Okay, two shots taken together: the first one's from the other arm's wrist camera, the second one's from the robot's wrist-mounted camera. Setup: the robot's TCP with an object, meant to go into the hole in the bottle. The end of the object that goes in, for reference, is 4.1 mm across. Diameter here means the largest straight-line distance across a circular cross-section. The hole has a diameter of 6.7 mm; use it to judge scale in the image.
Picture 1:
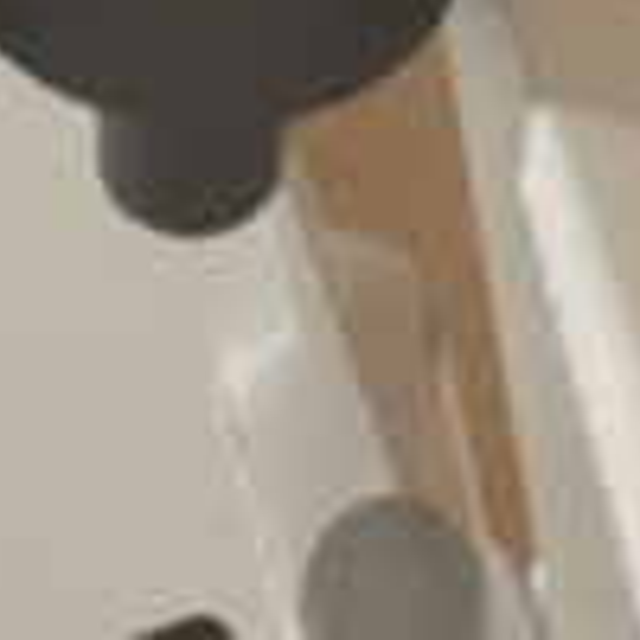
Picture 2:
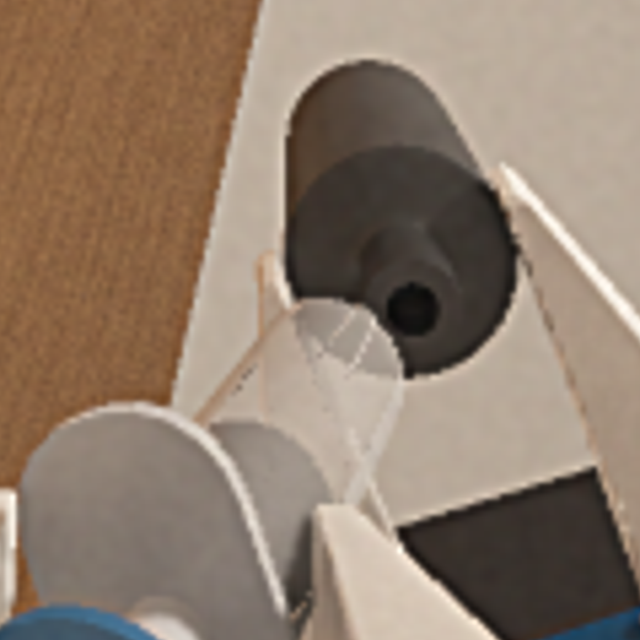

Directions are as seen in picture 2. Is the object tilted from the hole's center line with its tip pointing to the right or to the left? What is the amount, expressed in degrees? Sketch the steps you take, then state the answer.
Tip at (362, 320)
50 mm back along its center line: (241, 520)
If it were straight, that would be at (394, 533)
The difference has a component of 149.5 px to the left
At about 11.88 px/mm, that's 149.5 / 11.88 = 12.6 mm
Its rear end leans asin(12.6 / 50) = 15° that way, so its tip points to the right
Answer: right, 15°
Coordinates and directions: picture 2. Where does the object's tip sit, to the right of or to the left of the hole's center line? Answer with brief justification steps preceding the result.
Tip at (362, 320), hole at (413, 310)
Gap along the axis ≈ 4.0 mm
Pushed straight in, it lands at (360, 308)
Its miss has a component of 50.7 px to the left
Scale that way ≈ 8.11 px/mm
Offset = 50.7 / 8.11 = 6.3 mm
Answer: left
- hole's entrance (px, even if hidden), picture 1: (191, 148)
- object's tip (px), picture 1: (279, 170)
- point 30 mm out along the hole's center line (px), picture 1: (171, 496)
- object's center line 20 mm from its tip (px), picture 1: (331, 370)
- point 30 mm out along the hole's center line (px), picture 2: (440, 413)
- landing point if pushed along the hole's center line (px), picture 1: (282, 121)
